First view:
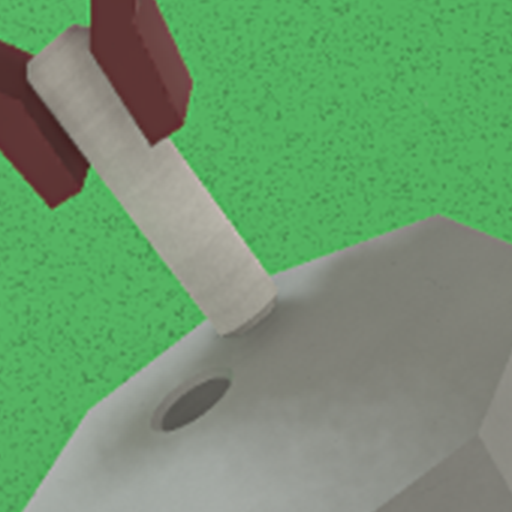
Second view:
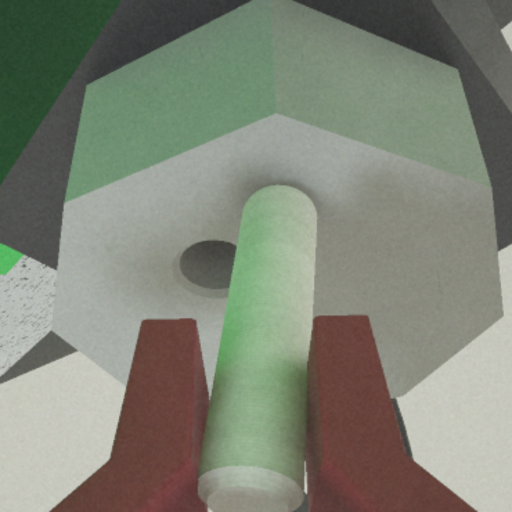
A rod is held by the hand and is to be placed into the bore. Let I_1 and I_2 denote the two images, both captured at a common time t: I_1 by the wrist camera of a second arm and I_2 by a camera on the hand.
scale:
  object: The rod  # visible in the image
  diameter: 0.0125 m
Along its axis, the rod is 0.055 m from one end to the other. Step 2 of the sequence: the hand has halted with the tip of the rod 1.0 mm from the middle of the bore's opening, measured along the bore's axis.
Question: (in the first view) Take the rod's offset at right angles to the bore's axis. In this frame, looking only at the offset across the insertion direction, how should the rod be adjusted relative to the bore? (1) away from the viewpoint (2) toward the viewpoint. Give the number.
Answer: 2

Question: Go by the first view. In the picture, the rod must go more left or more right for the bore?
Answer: More left

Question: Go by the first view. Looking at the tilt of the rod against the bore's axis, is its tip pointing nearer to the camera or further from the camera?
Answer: nearer

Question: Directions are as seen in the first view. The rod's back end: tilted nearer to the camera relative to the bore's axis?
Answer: no

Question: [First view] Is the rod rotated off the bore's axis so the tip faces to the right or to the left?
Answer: right

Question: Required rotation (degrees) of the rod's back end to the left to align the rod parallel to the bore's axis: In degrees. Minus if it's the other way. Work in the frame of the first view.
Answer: -3
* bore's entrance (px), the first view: (191, 399)
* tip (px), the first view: (253, 318)
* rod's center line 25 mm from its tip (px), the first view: (164, 198)
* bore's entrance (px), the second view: (215, 271)
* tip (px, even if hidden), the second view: (280, 213)
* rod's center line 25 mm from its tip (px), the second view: (268, 318)
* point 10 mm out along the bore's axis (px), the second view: (214, 312)
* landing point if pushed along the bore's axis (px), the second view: (280, 209)
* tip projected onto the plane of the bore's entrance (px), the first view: (256, 323)
